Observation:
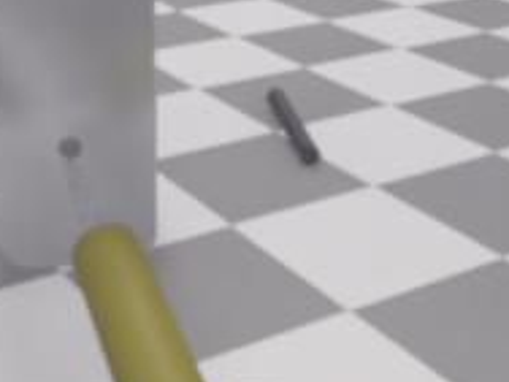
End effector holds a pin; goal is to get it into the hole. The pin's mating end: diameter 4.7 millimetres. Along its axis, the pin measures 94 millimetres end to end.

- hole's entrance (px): (70,148)
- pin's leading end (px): (68,159)
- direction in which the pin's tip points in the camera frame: [-0.29, -0.39, 0.87]
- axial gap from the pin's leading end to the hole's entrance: 6.4 mm
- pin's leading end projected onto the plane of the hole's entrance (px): (69,148)
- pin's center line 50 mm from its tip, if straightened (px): (55,275)
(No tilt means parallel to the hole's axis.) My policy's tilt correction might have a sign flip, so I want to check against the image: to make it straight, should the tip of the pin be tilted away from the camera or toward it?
The tip should be tilted away from the camera.
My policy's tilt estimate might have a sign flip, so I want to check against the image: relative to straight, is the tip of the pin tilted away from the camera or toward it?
The tip is tilted toward the camera.
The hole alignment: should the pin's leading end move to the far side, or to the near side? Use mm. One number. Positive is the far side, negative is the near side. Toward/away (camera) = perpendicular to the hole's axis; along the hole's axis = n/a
0.0
